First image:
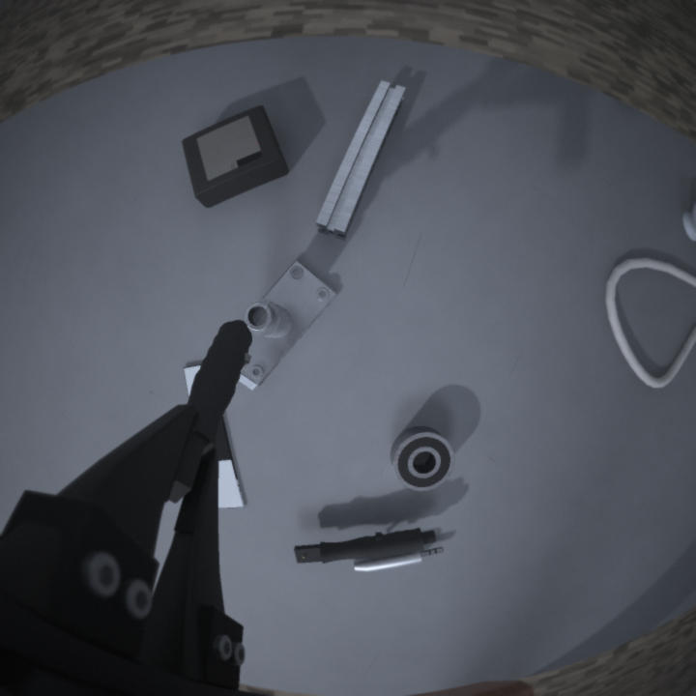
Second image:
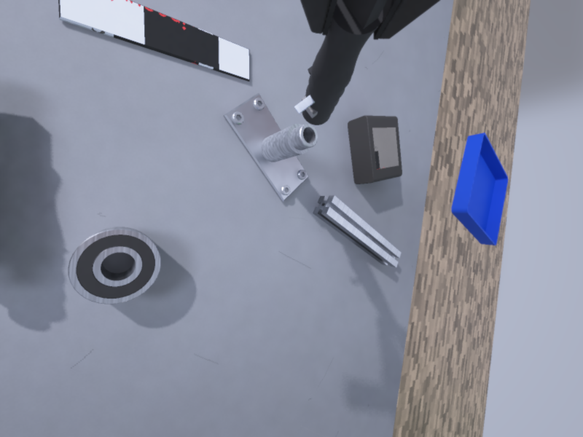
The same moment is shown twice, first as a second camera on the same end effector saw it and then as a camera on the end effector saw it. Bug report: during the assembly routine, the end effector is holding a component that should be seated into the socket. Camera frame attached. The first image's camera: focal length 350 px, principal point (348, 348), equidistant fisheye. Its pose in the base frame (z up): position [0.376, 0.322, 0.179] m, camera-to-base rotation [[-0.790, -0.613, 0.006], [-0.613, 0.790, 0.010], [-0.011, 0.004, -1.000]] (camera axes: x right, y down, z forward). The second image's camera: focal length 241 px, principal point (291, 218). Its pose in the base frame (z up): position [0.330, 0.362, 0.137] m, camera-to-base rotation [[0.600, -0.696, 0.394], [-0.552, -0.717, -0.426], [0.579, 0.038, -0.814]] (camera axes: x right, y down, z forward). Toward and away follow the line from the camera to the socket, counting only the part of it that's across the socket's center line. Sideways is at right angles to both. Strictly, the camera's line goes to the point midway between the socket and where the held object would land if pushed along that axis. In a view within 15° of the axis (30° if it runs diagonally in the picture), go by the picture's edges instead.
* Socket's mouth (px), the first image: (257, 315)
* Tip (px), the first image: (239, 327)
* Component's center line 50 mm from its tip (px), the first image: (202, 416)
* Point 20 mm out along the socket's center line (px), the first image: (242, 311)
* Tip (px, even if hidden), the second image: (313, 116)
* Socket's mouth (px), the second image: (309, 135)
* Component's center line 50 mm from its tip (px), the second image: (343, 41)
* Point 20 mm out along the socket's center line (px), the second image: (338, 124)
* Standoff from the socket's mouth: 8.4 mm
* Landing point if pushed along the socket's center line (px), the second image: (302, 122)
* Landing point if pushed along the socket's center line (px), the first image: (245, 328)
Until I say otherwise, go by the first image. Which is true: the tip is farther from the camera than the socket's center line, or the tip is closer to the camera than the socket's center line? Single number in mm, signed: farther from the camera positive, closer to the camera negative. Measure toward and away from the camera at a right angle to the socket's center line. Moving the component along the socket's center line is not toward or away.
+3.7
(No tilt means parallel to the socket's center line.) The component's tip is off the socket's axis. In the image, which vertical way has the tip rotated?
Up
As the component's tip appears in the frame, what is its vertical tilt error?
Tip tilted up
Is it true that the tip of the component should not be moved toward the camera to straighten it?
No
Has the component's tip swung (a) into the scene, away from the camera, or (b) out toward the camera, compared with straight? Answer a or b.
a
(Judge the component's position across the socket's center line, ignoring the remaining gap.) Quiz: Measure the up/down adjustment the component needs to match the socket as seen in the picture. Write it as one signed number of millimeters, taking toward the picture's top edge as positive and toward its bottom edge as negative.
+6.2 mm
